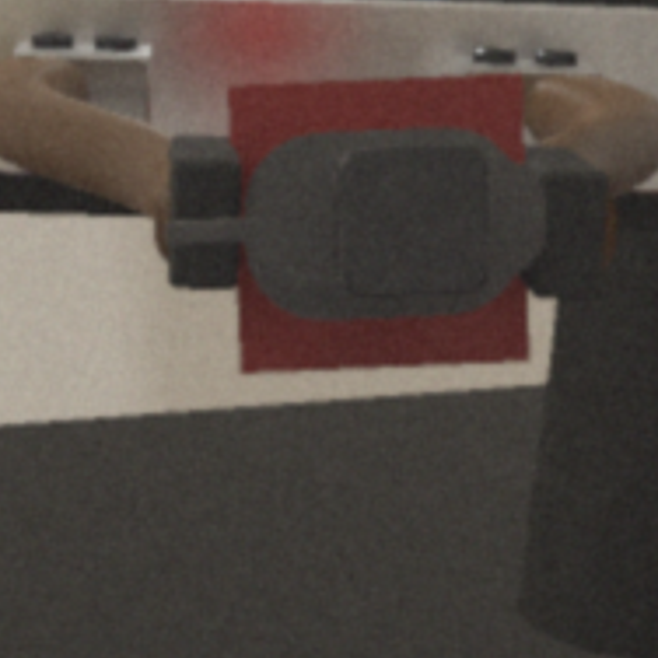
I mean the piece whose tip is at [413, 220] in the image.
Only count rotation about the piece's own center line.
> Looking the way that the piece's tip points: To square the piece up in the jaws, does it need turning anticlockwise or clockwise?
anticlockwise

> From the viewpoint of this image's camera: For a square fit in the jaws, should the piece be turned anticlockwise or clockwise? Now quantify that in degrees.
clockwise, 4 deg

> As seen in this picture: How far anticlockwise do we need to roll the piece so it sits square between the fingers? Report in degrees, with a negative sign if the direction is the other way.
-4
